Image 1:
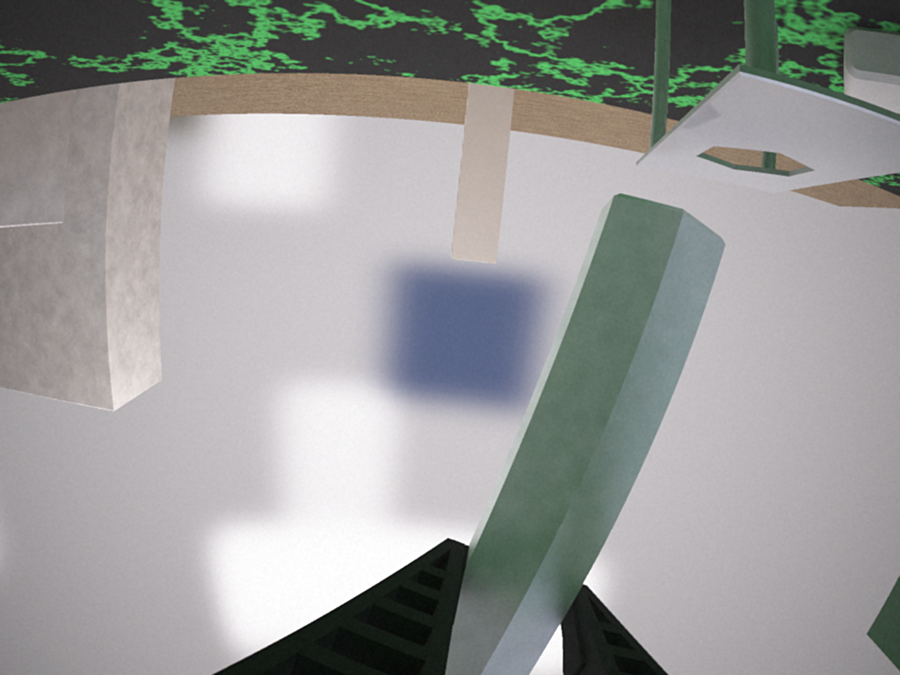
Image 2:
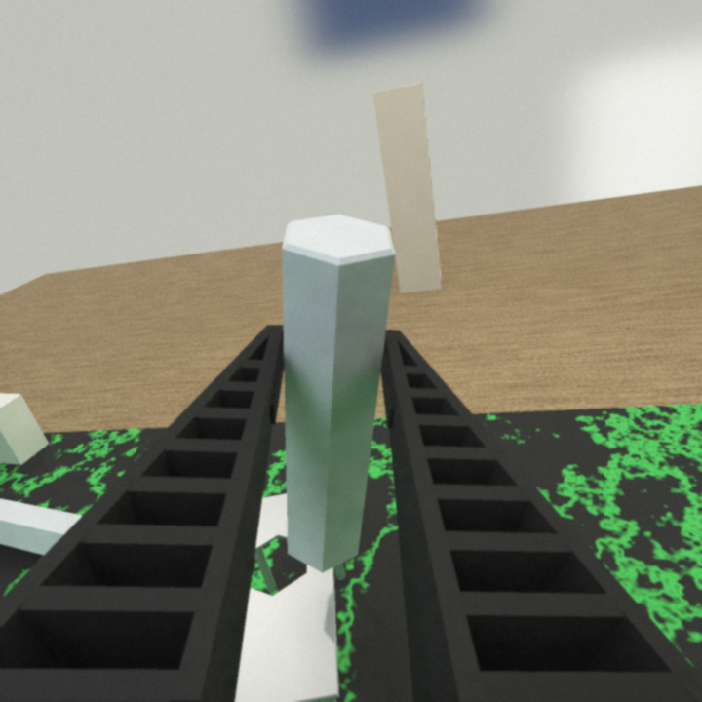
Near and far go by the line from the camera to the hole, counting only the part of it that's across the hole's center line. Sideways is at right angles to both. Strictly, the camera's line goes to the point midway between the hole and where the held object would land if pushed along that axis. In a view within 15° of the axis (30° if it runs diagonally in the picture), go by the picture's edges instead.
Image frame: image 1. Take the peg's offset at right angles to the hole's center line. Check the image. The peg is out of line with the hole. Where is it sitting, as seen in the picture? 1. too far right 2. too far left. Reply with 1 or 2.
2
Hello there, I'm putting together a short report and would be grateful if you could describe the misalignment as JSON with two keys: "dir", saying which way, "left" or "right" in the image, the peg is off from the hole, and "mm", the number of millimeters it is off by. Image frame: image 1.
{"dir": "left", "mm": 21}
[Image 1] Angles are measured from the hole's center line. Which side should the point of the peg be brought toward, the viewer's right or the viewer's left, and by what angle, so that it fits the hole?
The viewer's left, 10°
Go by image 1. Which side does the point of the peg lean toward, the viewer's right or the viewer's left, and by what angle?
The viewer's right, 10°
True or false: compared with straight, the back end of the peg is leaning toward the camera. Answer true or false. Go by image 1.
true
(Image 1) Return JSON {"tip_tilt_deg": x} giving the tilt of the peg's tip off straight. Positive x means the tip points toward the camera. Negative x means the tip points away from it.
{"tip_tilt_deg": -13}
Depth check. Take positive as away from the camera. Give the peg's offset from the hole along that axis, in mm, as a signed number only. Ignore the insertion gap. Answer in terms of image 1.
-16
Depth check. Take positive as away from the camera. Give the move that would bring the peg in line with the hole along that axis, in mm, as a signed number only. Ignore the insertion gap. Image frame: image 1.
+16
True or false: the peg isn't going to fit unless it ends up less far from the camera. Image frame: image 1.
False
